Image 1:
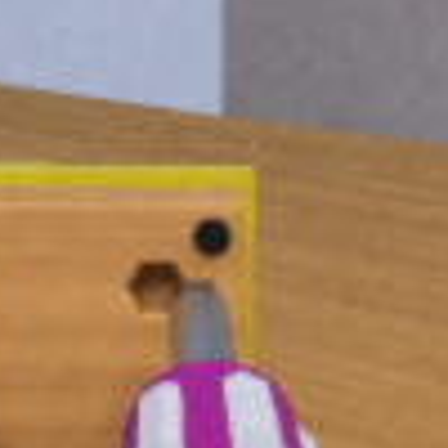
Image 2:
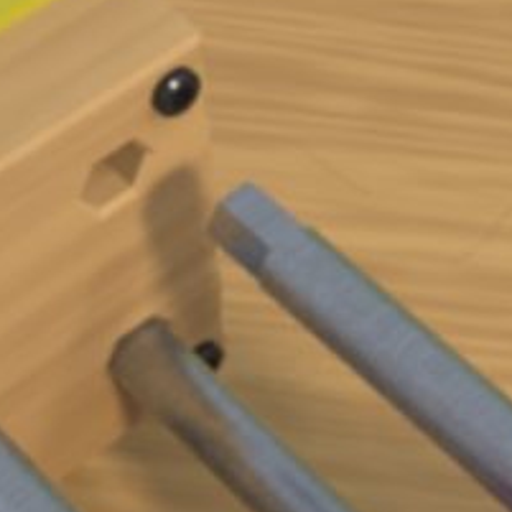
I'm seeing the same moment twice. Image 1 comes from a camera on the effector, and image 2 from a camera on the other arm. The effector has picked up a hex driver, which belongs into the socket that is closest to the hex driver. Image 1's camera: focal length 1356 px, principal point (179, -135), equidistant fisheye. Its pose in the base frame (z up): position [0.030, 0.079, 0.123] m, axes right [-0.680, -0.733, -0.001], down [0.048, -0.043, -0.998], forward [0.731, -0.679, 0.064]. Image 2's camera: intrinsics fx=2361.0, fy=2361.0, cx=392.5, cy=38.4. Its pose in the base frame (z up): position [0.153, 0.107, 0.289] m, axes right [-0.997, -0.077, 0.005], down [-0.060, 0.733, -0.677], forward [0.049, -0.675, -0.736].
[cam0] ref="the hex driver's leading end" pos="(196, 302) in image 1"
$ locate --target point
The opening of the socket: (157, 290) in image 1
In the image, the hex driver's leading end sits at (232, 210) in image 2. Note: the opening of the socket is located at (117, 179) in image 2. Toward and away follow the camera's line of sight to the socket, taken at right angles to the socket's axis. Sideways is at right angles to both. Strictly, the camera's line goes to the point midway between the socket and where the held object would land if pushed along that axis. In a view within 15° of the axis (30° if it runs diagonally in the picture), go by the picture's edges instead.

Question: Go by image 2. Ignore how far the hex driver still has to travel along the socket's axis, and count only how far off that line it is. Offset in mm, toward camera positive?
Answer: -1.4 mm

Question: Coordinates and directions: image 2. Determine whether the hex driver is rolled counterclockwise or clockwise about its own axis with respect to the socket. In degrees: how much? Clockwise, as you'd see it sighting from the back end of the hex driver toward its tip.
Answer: 0°

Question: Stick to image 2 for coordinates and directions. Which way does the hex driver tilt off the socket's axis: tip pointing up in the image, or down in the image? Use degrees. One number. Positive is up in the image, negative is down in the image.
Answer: -1
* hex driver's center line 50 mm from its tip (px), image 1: (207, 405)
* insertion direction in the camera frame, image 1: [0.00, 0.06, 1.00]
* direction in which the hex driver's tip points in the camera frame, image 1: [-0.01, 0.06, 1.00]
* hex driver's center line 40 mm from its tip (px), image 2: (468, 416)
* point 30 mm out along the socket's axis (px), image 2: (278, 328)
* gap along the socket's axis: 14.2 mm
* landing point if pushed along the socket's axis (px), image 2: (158, 143)
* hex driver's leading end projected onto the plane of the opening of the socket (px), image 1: (195, 281)

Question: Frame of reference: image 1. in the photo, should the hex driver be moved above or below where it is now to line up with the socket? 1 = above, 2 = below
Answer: 2
